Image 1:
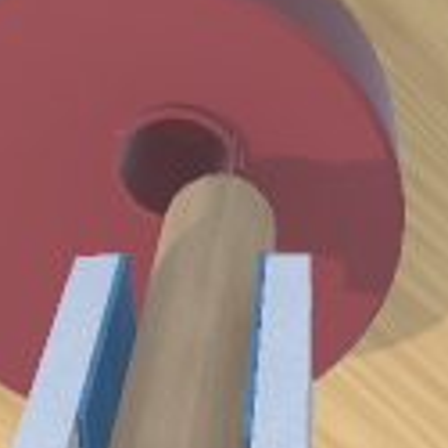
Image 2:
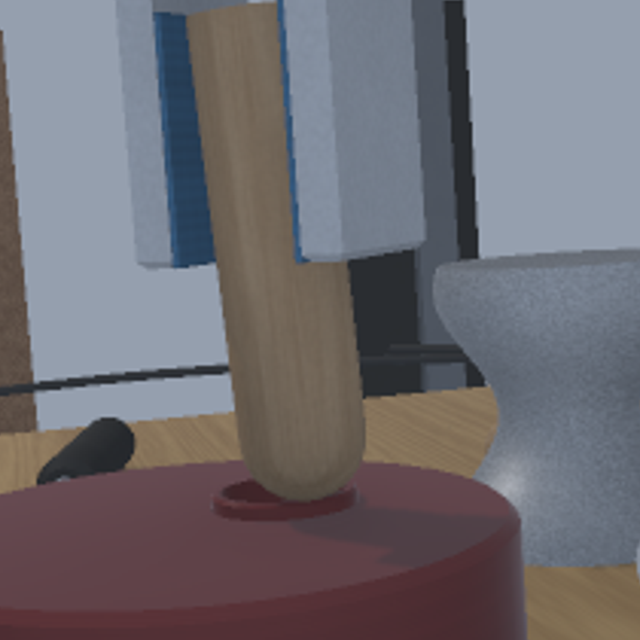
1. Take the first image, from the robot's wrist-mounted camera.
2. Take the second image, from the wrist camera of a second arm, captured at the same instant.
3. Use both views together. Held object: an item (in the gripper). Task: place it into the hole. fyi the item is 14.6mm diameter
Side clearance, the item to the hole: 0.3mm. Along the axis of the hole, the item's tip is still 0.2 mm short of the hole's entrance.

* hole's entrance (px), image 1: (176, 169)
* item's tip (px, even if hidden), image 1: (224, 200)
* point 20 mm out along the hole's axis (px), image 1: (158, 250)
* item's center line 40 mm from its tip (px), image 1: (189, 405)
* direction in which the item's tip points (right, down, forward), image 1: [0.04, -0.51, 0.86]
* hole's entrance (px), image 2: (283, 488)
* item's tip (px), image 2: (309, 497)
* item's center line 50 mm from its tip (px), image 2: (257, 57)
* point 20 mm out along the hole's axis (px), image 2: (271, 322)
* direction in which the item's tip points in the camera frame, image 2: [0.12, 0.98, 0.13]
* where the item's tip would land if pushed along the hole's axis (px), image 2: (309, 499)
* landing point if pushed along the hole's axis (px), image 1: (225, 199)
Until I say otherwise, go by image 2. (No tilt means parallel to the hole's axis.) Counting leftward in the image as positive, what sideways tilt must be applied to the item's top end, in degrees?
-2.7°
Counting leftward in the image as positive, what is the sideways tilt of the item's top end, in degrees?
2.7°
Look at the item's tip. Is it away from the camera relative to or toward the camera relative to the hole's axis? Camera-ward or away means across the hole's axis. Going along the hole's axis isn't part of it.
toward
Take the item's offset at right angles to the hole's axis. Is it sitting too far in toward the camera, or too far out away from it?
Too far in toward the camera
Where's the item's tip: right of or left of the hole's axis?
right
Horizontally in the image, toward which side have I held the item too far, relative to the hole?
The right.
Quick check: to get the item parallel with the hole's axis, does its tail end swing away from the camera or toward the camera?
away
